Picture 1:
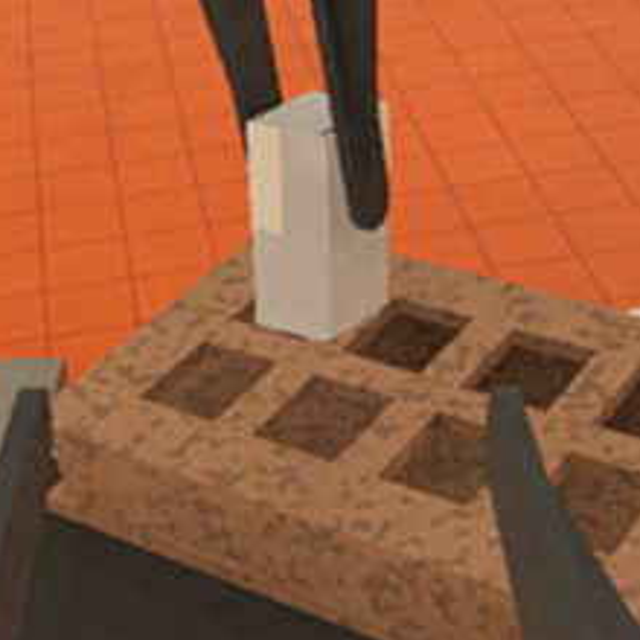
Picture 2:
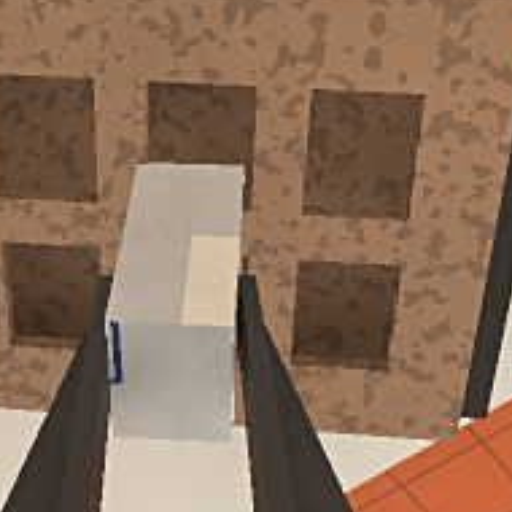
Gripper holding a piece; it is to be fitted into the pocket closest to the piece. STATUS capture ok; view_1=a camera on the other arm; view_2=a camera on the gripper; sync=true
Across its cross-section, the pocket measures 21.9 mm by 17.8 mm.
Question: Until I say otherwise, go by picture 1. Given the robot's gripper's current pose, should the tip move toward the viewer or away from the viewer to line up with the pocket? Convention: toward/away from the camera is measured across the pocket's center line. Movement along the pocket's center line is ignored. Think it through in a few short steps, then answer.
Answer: Picture 1: tip at [323, 312], pocket at [324, 416]
Picture 2: tip at [191, 220], pocket at [200, 148]
Let g be the gap along the axis, d the offset away from picture 1's camera, and s the offset to the right in picture 1
s ≈ 1.3 mm
In picture 1 it looks 18.2 mm out along the axis: 0.81 g + 0.59 d = 18.2
In picture 2 it looks 1.3 mm across the axis (right is positive): 0.73 d - 0.68 s = 1.3
Solving: g = 20.3 mm, d = 3.0 mm
Answer: toward
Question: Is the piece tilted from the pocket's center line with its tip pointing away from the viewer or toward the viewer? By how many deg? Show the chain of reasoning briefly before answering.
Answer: If it were straight, the piece would be seen about 58° from end-on
It's seen about 65° from end-on
Its rear end leans 65 - 58 = 7° away from the viewer, so its tip points toward the viewer
Answer: toward, 7°
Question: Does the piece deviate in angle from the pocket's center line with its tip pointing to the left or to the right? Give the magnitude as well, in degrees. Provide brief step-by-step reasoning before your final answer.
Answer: Tip at [323, 312]
30 mm back along its center line: [319, 148]
If it were straight, that would be at [311, 158]
The difference has a component of 9.1 px to the right
At about 6.05 px/mm, that's 9.1 / 6.05 = 1.5 mm
Its rear end leans asin(1.5 / 30) = 3° that way, so its tip points to the left
Answer: left, 3°
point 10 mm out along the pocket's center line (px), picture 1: [320, 371]
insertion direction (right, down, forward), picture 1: [0.08, 0.79, 0.61]
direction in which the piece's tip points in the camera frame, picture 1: [0.03, 0.86, 0.50]
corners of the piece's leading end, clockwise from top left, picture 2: [138, 162], [243, 165], [240, 274], [142, 270]
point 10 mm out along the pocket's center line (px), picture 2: [194, 172]
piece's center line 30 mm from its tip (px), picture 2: [174, 352]
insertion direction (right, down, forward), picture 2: [0.10, -0.52, 0.85]
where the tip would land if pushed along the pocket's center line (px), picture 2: [203, 166]
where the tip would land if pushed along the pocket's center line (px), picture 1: [330, 406]
